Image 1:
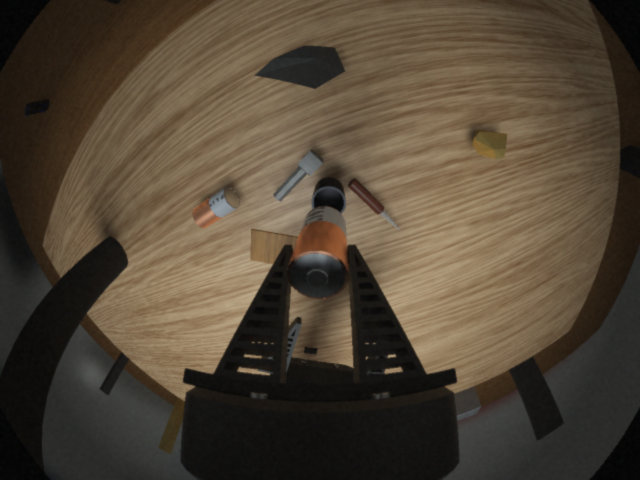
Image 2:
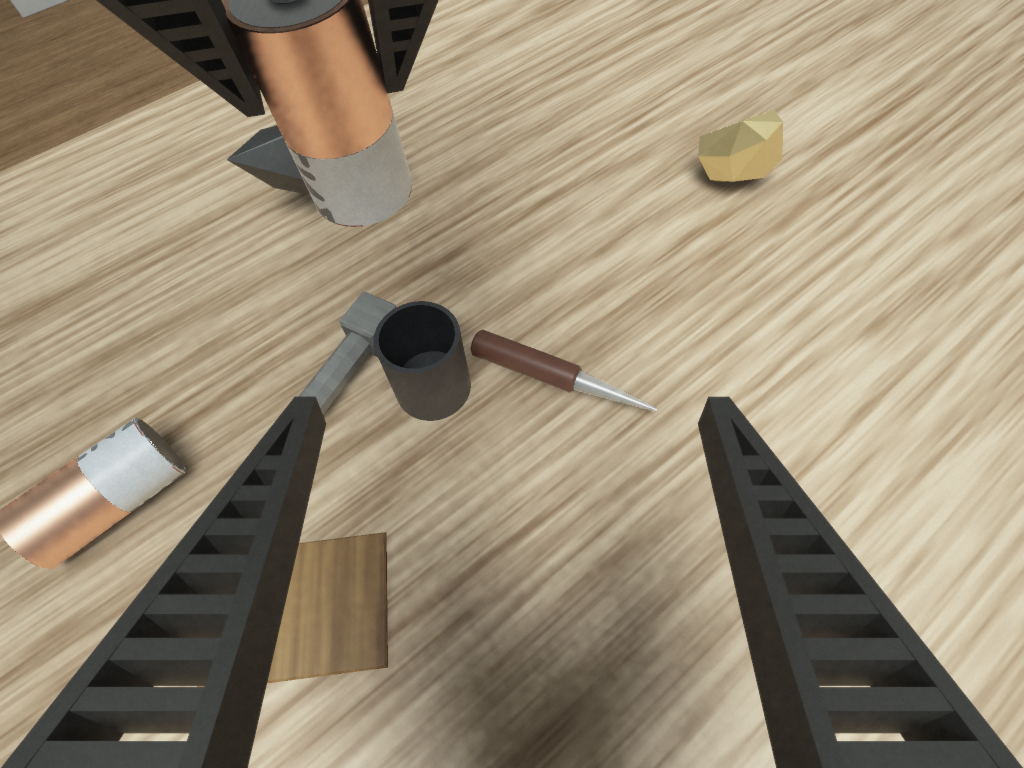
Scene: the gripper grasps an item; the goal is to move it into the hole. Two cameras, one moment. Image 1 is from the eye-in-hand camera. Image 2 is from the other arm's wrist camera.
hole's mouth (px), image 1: (328, 203)
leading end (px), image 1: (324, 226)
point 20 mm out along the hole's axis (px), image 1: (328, 211)
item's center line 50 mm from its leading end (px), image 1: (317, 277)
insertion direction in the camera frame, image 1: [0.05, -0.48, 0.88]
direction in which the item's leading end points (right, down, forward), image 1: [0.08, -0.48, 0.87]
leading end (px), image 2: (363, 191)
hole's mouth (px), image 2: (416, 335)
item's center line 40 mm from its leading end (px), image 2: (308, 42)
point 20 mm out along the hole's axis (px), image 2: (405, 300)
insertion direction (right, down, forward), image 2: [0.04, 0.49, 0.87]
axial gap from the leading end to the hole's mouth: 60.0 mm
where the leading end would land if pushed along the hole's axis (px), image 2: (408, 323)
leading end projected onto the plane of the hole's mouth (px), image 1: (326, 196)
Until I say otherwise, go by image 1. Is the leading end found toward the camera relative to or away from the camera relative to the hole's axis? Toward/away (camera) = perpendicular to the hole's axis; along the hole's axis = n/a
toward
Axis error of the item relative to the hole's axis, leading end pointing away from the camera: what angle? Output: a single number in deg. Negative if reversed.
0
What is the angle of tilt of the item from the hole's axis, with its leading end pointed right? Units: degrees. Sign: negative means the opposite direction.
+2
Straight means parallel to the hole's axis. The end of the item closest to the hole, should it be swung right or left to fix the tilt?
It should be swung left.
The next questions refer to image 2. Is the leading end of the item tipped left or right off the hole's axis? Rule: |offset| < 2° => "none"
none
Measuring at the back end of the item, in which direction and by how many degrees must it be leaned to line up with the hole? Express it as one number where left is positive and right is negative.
-2°
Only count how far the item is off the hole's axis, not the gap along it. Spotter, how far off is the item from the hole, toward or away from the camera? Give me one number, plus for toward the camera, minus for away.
-6.3 mm
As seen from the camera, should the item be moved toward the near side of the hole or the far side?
near
